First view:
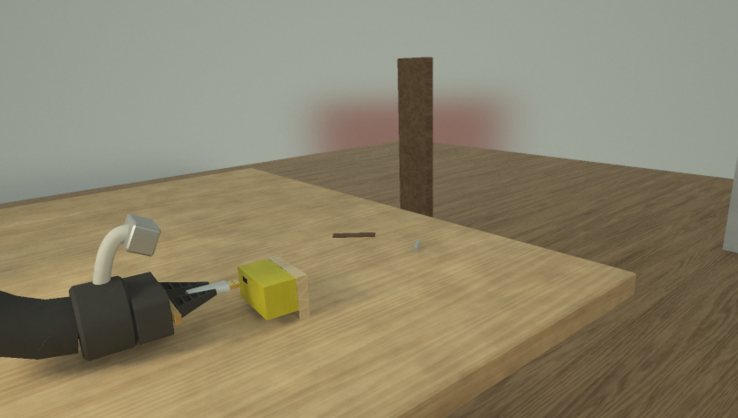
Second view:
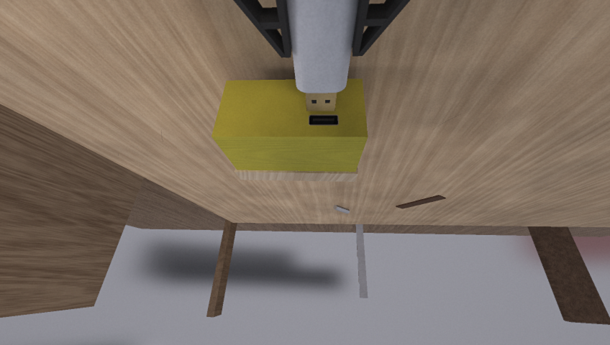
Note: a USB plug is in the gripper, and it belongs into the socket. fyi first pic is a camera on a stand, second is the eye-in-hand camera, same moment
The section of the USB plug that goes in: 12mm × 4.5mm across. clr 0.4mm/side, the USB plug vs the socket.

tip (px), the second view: (320, 107)
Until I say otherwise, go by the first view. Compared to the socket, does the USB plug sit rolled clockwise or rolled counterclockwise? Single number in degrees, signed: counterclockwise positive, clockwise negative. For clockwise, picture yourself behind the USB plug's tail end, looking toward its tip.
0.0
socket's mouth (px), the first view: (244, 279)
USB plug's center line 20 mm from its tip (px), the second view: (321, 66)
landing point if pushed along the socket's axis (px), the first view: (245, 281)
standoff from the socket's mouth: 7.4 mm
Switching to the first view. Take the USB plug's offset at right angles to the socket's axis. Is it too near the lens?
Yes
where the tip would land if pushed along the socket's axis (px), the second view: (320, 118)
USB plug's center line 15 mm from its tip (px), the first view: (224, 286)
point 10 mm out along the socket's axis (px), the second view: (324, 104)
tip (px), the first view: (238, 282)
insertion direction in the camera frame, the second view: [0.05, 0.43, 0.90]
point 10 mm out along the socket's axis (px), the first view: (235, 282)
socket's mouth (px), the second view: (323, 120)
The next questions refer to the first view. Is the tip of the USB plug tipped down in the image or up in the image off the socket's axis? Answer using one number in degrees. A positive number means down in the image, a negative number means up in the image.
0.0
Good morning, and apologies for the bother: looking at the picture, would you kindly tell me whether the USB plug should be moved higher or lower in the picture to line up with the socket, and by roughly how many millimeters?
Higher, by 1.2 mm
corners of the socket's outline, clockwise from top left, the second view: (309, 115), (337, 115), (338, 124), (309, 124)
